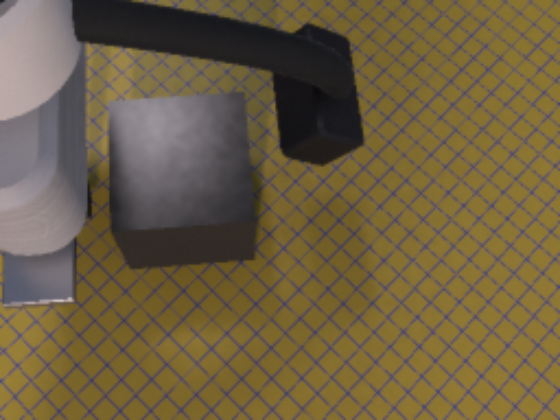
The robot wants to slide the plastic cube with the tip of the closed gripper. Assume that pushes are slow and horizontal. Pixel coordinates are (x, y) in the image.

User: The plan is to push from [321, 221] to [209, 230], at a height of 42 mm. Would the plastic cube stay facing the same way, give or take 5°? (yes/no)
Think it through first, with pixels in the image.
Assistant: In the image, it goes mostly left.
The center of mass is at [184, 184]. Projected to the push's height, it's at [182, 172].
The push's line passes below the center of mass.
Pushing left, below the center of mass, turns it clockwise.
Answer: no
